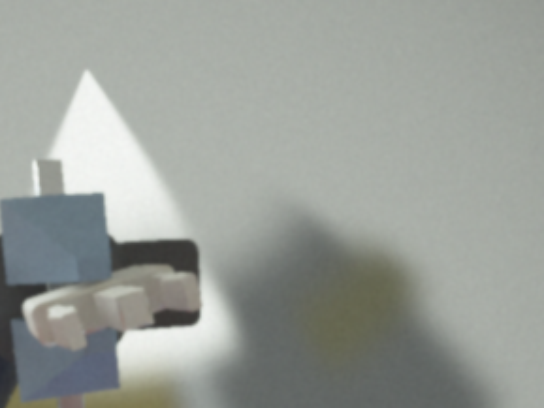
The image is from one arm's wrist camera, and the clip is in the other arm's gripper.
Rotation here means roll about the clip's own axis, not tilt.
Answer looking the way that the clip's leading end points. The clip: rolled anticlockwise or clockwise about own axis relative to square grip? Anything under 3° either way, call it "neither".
clockwise

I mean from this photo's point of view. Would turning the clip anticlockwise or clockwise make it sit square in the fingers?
clockwise
